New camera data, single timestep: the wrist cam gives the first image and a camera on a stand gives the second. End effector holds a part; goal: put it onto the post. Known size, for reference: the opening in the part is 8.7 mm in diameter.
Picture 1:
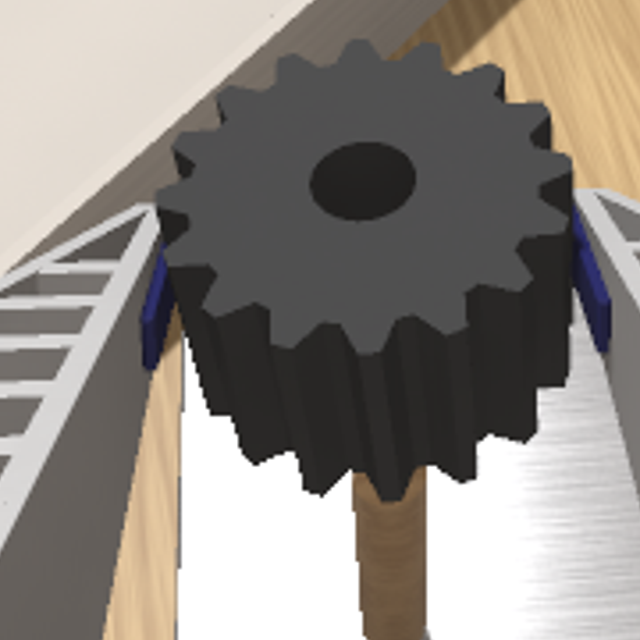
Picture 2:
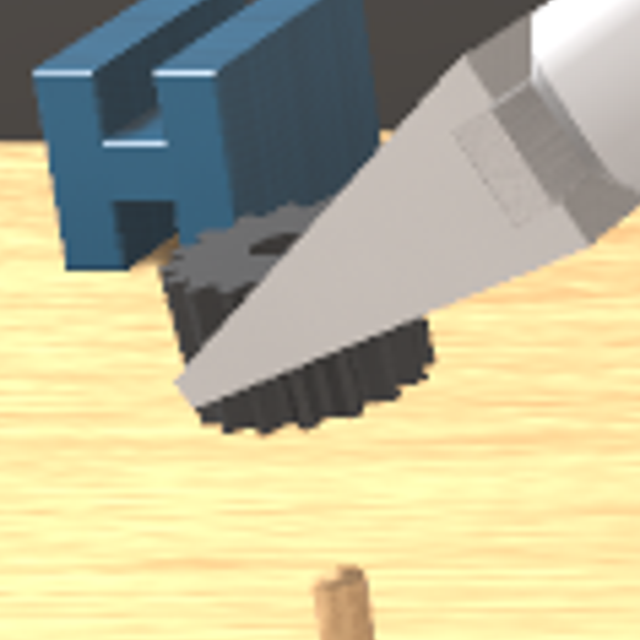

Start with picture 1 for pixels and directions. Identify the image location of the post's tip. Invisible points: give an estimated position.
(388, 471)
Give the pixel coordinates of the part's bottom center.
(384, 333)
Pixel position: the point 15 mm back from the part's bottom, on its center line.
(369, 224)
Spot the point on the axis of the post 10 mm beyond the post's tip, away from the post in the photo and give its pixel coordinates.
(387, 423)
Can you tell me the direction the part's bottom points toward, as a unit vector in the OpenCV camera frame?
[0.08, 0.74, 0.67]
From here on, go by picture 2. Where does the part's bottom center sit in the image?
(316, 386)
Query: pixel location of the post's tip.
(338, 577)
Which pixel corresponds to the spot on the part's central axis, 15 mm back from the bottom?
(289, 282)
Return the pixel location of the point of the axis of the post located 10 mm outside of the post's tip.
(328, 510)
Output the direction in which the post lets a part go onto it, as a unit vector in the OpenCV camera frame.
[0.09, 0.85, 0.52]
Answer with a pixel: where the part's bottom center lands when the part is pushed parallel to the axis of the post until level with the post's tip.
(343, 577)
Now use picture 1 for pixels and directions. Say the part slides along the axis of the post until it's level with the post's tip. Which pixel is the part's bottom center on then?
(388, 477)
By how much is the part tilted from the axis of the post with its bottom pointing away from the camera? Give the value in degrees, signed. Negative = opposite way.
-5
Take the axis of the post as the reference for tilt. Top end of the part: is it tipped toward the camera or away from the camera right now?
away
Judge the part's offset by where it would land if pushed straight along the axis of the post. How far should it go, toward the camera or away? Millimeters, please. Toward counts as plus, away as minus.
-0.8 mm
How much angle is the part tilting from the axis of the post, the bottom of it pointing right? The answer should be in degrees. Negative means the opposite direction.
4
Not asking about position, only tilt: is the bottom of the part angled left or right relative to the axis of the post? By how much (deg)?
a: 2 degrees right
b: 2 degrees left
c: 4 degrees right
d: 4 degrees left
c
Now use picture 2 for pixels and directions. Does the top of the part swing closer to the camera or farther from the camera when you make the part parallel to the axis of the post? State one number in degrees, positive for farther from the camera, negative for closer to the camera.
1
